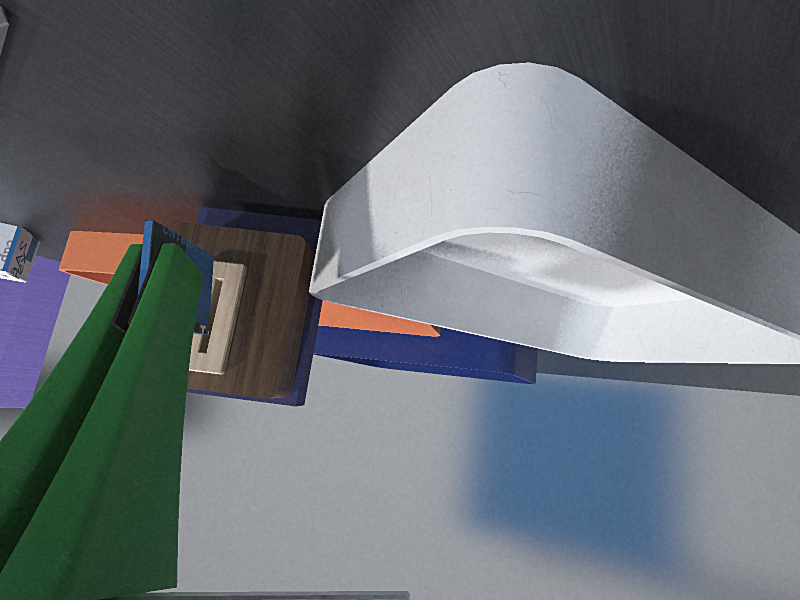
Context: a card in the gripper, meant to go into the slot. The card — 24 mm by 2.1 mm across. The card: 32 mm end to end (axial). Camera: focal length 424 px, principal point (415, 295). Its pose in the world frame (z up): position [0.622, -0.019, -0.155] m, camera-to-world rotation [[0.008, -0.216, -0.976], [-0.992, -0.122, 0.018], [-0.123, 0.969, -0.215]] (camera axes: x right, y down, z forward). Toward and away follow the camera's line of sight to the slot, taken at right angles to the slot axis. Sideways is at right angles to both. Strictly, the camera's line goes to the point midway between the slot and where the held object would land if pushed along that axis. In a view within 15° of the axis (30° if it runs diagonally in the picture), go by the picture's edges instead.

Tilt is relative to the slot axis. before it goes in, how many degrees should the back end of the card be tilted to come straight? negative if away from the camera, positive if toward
-3°
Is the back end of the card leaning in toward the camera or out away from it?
toward
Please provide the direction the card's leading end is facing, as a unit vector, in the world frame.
[-1.00, 0.03, -0.04]
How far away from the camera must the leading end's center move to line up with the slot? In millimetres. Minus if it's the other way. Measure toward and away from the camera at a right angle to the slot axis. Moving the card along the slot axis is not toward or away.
+3.0
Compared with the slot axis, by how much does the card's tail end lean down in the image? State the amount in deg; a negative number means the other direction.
+2
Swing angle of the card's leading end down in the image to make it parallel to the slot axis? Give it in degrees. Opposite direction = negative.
+2
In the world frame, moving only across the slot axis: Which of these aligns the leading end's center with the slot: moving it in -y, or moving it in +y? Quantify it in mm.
4.3 mm +y
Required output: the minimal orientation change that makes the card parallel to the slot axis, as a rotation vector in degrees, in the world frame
[0, 2, 3]
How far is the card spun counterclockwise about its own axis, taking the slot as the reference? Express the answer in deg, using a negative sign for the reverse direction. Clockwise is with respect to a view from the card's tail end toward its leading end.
+8
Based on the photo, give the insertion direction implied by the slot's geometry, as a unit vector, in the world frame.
[-1.00, -0.02, 0.00]
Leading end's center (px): (208, 294)
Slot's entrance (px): (210, 314)
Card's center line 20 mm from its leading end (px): (172, 281)
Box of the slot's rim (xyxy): [198, 278, 222, 352]
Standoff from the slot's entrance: 12.3 mm
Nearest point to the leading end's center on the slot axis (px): (190, 307)
